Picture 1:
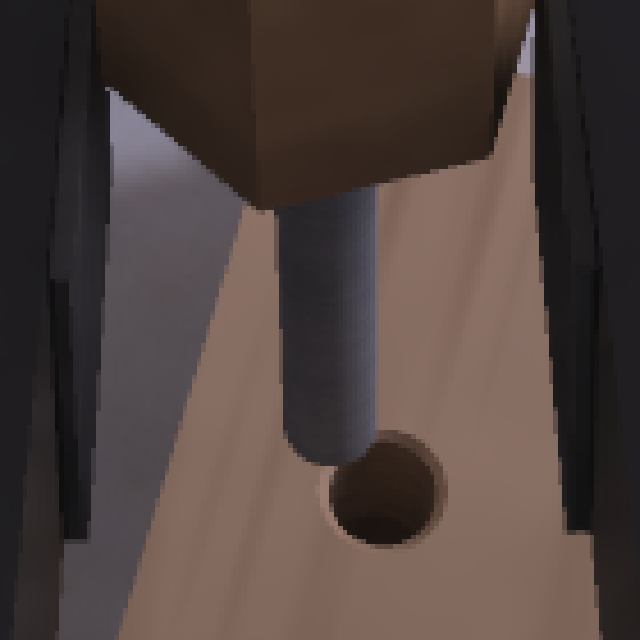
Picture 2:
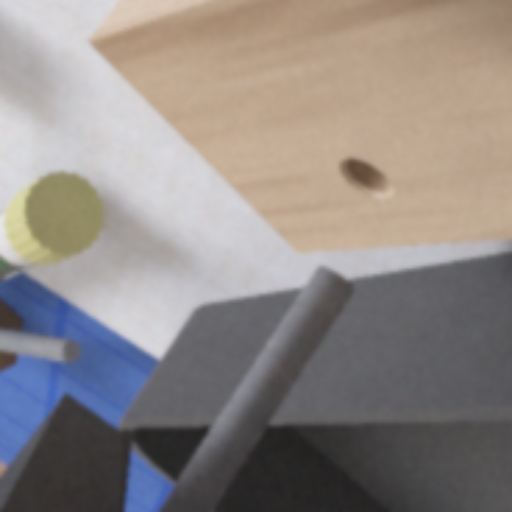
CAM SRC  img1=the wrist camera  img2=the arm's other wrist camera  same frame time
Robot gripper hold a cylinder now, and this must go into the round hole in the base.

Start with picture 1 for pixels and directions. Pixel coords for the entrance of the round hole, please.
(383, 490)

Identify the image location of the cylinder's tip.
(330, 425)

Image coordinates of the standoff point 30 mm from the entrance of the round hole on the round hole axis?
(407, 277)

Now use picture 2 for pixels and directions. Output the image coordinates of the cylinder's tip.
(336, 277)

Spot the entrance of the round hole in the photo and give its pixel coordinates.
(366, 179)

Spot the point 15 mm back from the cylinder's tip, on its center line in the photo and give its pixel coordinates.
(256, 401)

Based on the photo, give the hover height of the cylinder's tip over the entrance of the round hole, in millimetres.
11

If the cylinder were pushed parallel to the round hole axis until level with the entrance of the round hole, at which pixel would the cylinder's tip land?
(388, 195)

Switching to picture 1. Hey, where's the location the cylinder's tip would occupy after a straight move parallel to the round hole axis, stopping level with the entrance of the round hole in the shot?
(325, 497)

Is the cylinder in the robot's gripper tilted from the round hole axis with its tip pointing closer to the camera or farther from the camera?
Closer

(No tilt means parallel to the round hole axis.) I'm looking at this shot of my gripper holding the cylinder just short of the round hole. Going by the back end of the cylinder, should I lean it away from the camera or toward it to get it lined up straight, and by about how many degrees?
Toward the camera, 11.1°

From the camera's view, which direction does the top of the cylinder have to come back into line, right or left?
Right

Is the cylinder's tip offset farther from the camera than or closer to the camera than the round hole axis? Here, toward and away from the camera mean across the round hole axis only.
Closer

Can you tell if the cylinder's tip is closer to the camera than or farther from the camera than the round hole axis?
Closer
